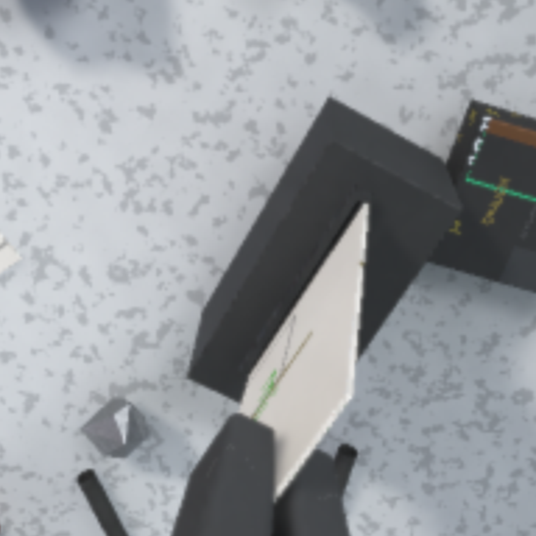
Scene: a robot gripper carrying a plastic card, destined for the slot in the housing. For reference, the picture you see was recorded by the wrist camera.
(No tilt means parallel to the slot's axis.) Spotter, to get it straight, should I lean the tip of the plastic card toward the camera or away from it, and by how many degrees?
Toward the camera, 3°
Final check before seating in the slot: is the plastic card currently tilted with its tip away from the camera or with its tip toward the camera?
It is tilted with its tip 3° away from the camera.
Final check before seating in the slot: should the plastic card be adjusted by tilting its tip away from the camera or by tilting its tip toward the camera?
It should be adjusted by tilting its tip 3° toward the camera.
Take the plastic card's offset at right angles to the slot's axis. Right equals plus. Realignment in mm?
-1.1 mm
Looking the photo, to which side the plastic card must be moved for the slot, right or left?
Left
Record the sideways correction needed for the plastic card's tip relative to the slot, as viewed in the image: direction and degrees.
Left, 5°
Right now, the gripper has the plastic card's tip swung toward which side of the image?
Right
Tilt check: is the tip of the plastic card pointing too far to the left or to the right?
right
